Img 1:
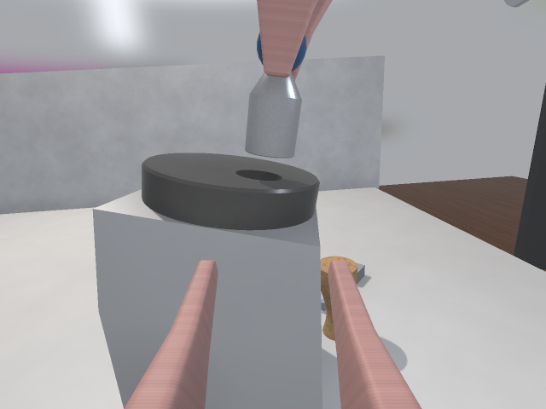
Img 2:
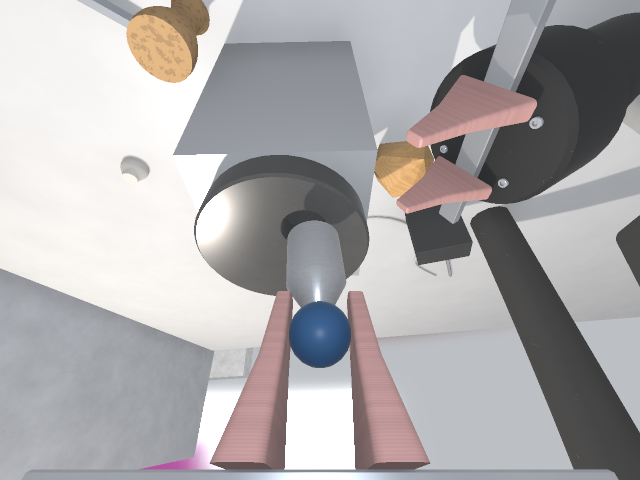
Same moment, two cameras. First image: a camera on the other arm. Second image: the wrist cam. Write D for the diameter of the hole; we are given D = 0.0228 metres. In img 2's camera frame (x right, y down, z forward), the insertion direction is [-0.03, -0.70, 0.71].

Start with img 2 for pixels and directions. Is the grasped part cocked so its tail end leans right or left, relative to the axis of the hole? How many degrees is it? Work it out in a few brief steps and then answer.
Leading end at [313, 239]
50 mm back along its center line: [321, 355]
If it were straight, that would be at [314, 355]
The difference has a component of 7.1 px right
At about 3.32 px/mm, that's 7.1 / 3.32 = 2.1 mm
Its tail end leans asin(2.1 / 50) = 2° that way, so its leading end points left
So: 2° right
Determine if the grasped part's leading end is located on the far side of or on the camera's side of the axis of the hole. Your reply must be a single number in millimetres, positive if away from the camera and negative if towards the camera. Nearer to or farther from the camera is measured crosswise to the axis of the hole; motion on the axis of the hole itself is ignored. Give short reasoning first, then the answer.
Img 2: leading end at [313, 239], hole at [304, 228]
Img 1: leading end at [269, 153], hole at [259, 174]
Let g be the gap along the axis, d the offset away from img 2's camera, and s the offset to the right in img 2
s ≈ 4.2 mm
In img 2 it looks 4.4 mm out along the axis: 0.67 g + 0.74 d - 0.02 s = 4.4
In img 1 it looks 10.3 mm out along the axis: 0.98 g + 0.04 d - 0.19 s = 10.3
Solving: g = 11.5 mm, d = -4.4 mm
So: -4.4
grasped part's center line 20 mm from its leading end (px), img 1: [274, 106]
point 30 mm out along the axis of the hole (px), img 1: [266, 109]
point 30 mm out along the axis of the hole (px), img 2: [302, 279]
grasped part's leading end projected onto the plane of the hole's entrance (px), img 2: [312, 222]
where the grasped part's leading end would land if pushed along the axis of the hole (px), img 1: [266, 177]
